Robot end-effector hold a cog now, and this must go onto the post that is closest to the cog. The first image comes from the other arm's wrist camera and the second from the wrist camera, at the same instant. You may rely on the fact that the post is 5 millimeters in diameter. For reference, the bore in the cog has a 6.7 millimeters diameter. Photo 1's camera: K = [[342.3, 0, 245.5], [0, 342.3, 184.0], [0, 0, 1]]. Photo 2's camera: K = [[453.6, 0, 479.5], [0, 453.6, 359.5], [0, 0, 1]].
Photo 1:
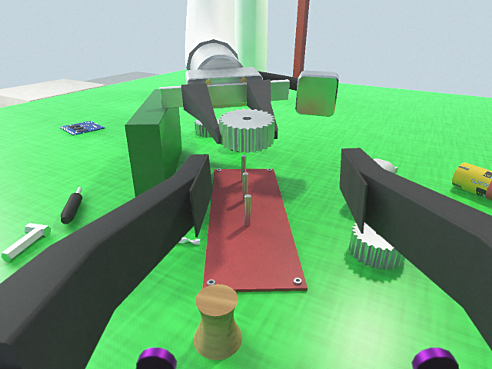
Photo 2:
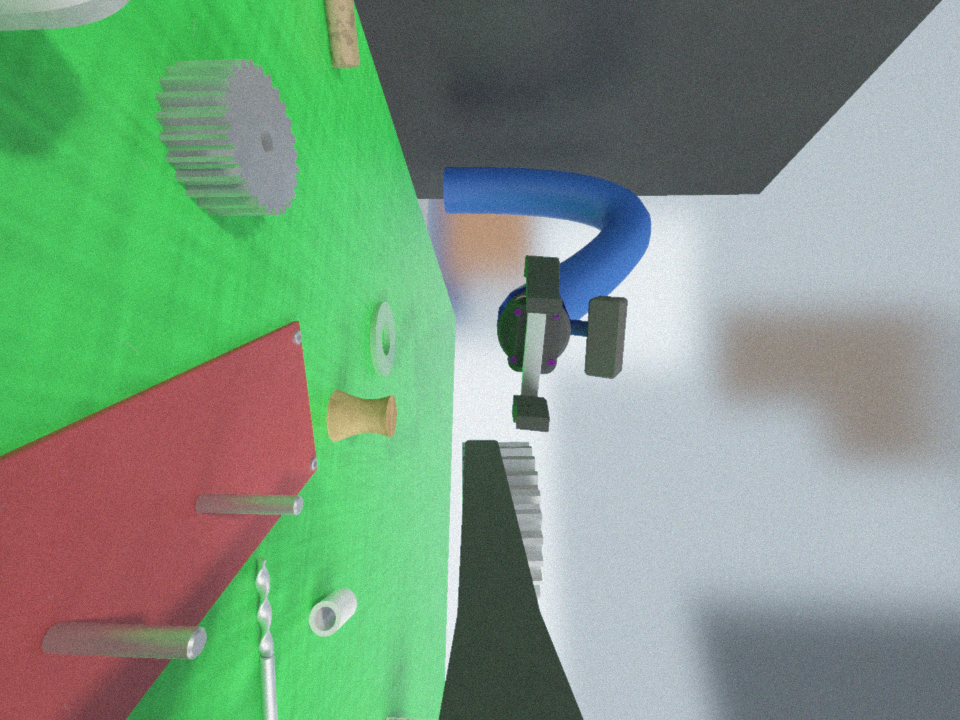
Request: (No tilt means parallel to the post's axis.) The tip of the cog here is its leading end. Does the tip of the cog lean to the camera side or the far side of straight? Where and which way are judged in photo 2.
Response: It leans to the camera side, by 5°.
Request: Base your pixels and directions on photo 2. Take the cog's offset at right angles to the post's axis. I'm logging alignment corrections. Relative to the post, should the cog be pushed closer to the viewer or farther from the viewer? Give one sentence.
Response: It should be pushed farther from the viewer.
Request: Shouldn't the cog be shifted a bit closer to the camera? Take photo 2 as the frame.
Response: No
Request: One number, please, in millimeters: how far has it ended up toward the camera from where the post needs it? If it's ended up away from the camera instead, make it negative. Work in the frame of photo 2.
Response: +2.0 mm
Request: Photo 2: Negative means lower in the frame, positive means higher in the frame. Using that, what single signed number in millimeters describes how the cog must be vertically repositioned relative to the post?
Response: +2.8 mm
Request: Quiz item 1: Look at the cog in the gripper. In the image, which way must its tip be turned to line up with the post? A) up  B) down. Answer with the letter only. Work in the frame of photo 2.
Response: A
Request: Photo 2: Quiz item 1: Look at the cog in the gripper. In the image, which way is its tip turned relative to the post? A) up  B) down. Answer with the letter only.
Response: B
